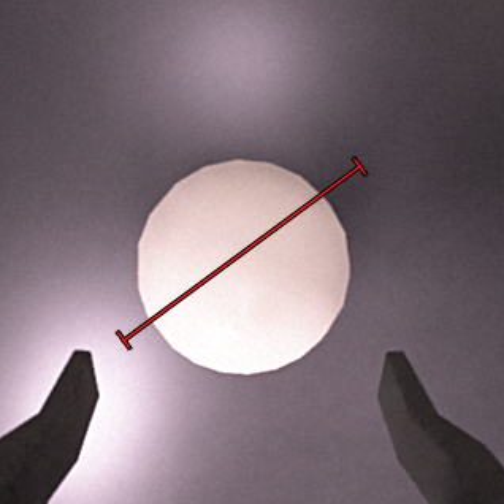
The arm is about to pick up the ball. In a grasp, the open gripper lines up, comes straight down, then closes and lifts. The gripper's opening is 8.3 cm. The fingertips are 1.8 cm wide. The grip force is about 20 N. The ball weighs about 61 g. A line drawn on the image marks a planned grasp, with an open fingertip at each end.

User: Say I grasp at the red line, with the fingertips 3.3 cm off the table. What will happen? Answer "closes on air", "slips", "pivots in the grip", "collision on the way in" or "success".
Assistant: success
